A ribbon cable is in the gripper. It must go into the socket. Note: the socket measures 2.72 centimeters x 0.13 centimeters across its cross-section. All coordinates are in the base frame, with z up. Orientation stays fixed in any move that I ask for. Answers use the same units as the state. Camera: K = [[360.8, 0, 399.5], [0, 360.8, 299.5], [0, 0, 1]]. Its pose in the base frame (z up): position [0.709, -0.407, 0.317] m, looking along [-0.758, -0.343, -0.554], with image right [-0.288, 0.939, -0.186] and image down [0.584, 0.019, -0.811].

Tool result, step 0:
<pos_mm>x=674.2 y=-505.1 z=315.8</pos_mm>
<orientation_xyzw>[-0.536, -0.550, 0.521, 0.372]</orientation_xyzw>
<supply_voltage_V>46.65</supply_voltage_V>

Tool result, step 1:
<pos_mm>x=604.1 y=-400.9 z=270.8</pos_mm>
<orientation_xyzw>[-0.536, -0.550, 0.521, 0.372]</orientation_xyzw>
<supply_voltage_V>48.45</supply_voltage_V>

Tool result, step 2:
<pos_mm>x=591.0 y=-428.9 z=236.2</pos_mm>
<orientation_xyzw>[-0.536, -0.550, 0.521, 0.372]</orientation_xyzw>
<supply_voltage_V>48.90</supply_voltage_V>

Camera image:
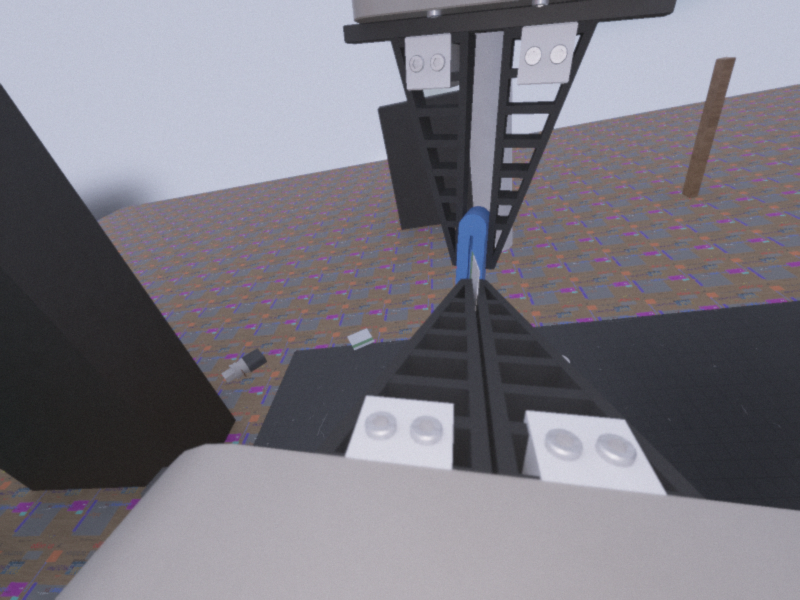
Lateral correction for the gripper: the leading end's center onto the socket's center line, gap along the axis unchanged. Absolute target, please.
x=590.6 y=-430.8 z=238.1
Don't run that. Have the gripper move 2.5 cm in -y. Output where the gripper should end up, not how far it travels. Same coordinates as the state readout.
x=591.0 y=-453.9 z=236.2
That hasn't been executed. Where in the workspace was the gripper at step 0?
x=674.2 y=-505.1 z=315.8
